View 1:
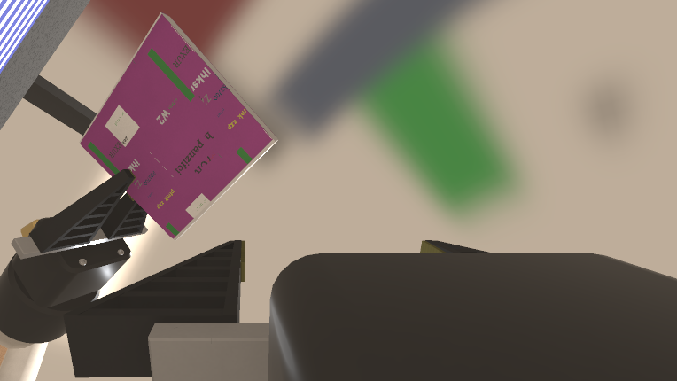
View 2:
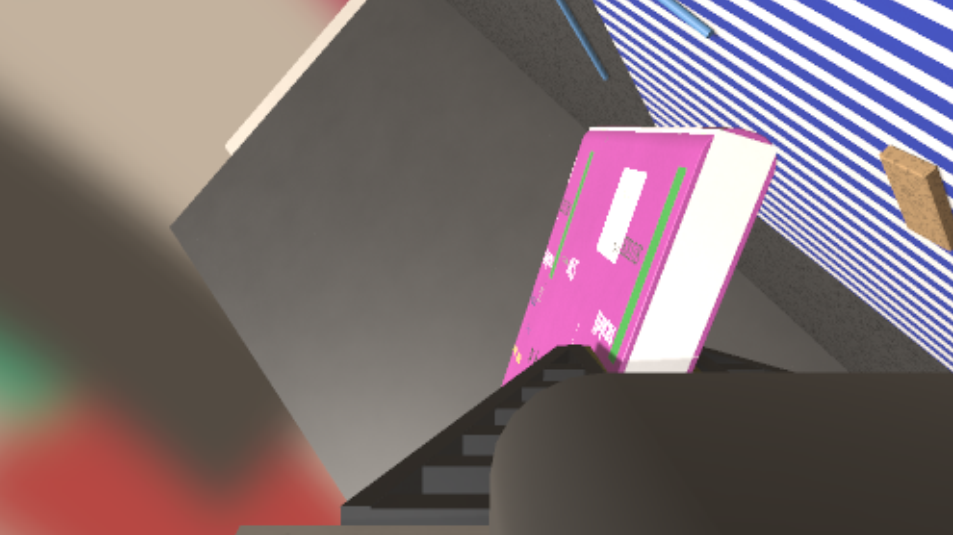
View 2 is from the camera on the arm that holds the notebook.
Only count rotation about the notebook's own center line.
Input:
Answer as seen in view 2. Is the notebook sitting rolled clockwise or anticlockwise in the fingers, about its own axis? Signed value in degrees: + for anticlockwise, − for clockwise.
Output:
-16
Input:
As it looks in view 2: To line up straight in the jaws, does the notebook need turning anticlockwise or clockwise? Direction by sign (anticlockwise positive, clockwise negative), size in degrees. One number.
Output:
+16
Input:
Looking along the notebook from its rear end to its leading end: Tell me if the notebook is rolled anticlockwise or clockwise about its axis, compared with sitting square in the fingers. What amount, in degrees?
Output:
16° clockwise
